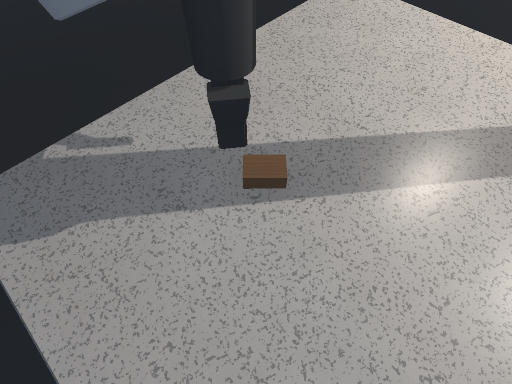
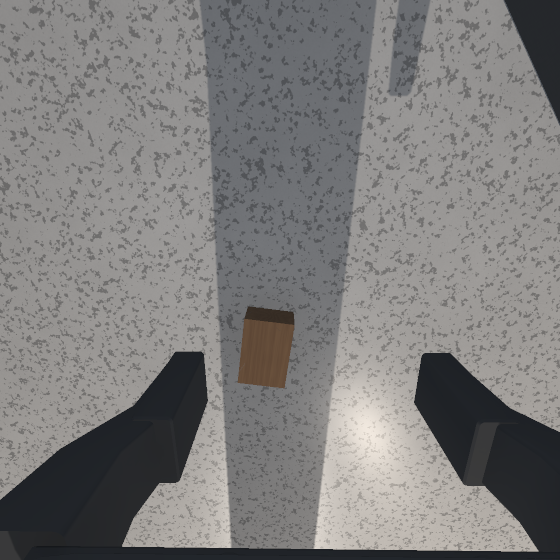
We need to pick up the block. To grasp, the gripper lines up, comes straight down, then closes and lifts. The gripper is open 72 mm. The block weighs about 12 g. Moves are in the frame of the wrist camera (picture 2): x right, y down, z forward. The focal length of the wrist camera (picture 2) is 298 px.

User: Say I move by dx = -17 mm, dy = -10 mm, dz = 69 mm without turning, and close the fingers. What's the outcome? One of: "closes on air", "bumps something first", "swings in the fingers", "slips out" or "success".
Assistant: success
